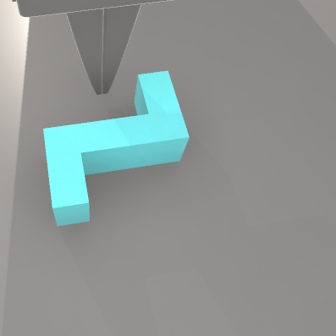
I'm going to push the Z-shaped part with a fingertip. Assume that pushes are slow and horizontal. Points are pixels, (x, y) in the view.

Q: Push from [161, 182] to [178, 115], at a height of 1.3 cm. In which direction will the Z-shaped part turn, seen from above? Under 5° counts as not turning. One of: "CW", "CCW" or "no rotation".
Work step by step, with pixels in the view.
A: In the view, it goes mostly up.
The center of mass is at [114, 145].
The push's line passes right of the center of mass.
Pushing up, right of the center of mass, turns it counterclockwise.
Answer: CCW
